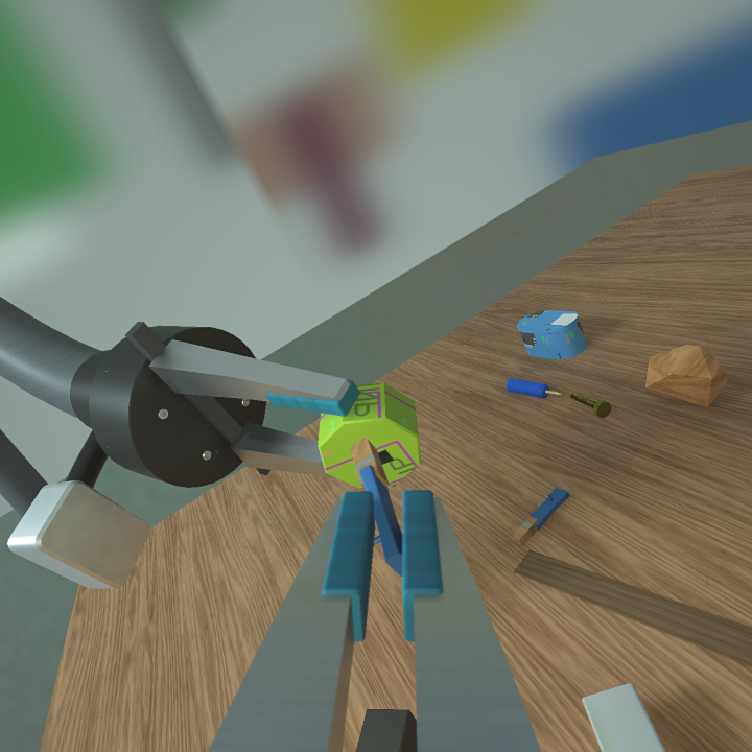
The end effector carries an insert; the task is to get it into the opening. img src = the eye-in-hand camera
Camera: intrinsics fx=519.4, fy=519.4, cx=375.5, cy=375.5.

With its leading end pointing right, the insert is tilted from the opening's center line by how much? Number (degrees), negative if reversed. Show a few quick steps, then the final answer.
Leading end at [362, 445]
30 mm back along its center line: [386, 520]
If it were straight, that would be at [362, 531]
The difference has a component of 24.7 px right
At about 3.9 px/mm, that's 24.7 / 3.9 = 6.3 mm
Its rear end leans asin(6.3 / 30) = 12° that way, so its leading end points left
So: -12

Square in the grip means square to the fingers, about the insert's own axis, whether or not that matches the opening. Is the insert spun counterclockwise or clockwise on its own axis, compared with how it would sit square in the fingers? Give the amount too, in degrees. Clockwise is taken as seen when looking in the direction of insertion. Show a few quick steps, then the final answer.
Across its leading end, its midline runs from [356, 448] to [368, 441]
Square in the fingers, that would run from [355, 446] to [369, 443]
So it's rolled about 26° counterclockwise
So: 26 degrees counterclockwise

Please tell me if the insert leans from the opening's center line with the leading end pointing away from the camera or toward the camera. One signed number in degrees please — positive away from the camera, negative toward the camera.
6

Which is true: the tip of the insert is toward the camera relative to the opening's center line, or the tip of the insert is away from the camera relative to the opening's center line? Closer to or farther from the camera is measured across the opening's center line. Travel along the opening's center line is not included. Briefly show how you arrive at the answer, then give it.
Leading end at [362, 445], opening at [382, 457]
Gap along the axis ≈ 23.8 mm
Pushed straight in, it lands at [362, 393]
Its miss has a component of 64.9 px toward the camera
Scale that way ≈ 1.98 px/mm
Offset = 64.9 / 1.98 = 32.8 mm
So: Toward

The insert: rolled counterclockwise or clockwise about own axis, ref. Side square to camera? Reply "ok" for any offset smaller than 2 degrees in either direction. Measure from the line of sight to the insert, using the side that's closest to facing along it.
Counterclockwise

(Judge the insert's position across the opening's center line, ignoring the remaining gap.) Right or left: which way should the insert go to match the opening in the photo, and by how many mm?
Right, 6.6 mm

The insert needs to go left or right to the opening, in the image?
Right
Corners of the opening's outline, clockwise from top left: [370, 455], [385, 449], [394, 460], [378, 466]
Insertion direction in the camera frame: [-0.02, -0.63, 0.77]
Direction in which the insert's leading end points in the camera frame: [-0.23, -0.53, 0.82]
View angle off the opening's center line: 48 degrees
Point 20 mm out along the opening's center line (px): [383, 501]
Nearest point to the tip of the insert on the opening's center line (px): [384, 510]
